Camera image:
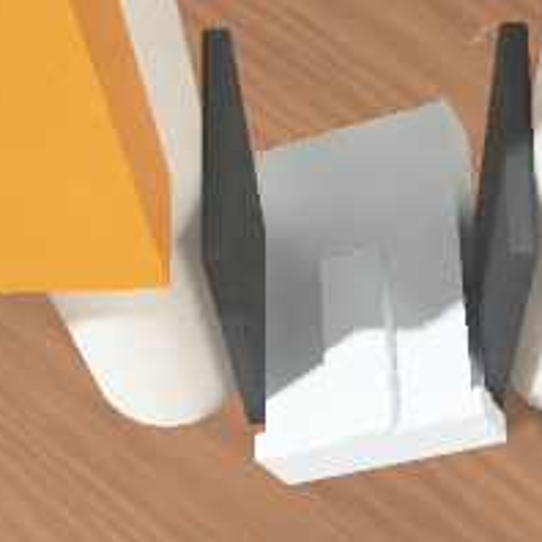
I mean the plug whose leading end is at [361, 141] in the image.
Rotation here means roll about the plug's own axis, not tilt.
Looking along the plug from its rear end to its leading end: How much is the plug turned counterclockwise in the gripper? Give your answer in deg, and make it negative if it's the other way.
21
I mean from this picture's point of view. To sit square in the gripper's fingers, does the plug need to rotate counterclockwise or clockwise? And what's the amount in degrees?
Clockwise, 21°
